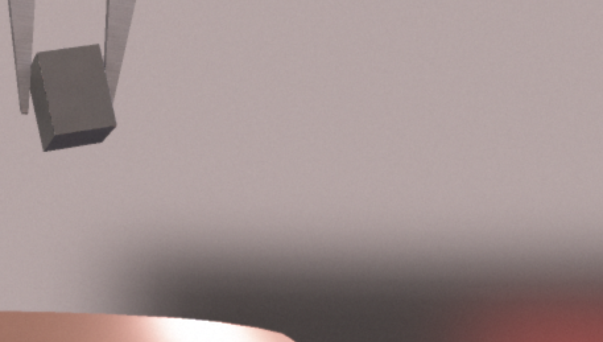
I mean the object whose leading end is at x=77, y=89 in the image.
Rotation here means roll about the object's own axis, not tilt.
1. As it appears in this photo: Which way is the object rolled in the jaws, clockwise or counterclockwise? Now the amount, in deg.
Counterclockwise, 15°
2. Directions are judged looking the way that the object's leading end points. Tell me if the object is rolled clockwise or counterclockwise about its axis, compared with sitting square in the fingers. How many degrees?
Clockwise, 15°
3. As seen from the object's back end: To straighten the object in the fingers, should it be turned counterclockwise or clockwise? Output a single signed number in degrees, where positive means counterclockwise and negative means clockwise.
15
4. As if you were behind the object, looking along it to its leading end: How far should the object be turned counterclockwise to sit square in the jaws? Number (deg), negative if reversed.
15
